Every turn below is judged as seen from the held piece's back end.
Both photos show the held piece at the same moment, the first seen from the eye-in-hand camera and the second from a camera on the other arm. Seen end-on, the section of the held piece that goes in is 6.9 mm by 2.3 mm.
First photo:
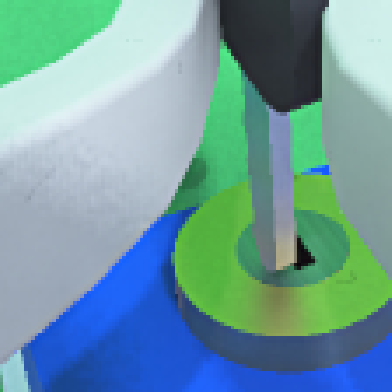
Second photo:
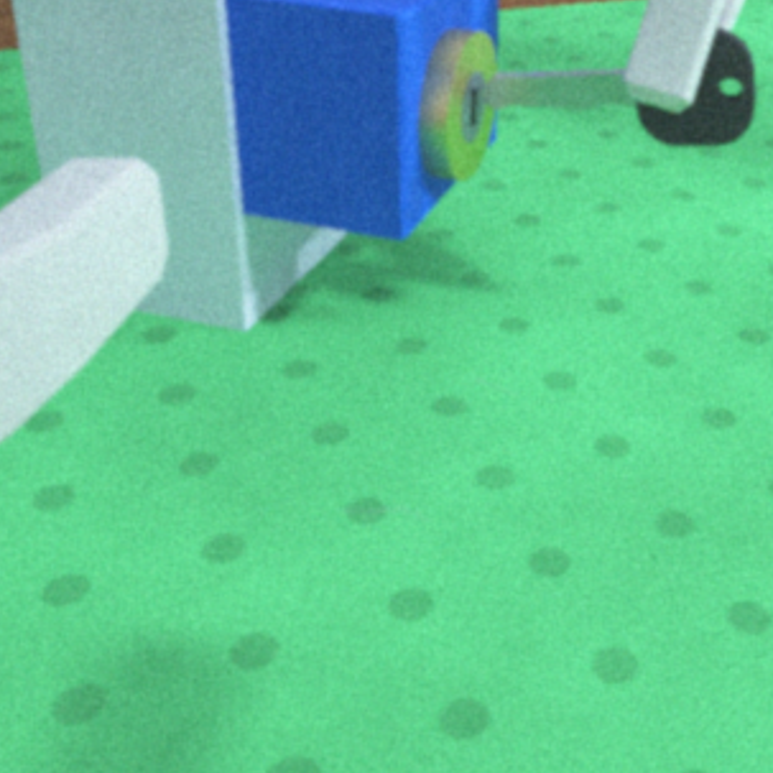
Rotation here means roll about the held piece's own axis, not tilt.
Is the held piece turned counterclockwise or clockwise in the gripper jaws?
counterclockwise

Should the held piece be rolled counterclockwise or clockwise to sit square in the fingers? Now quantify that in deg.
29° clockwise
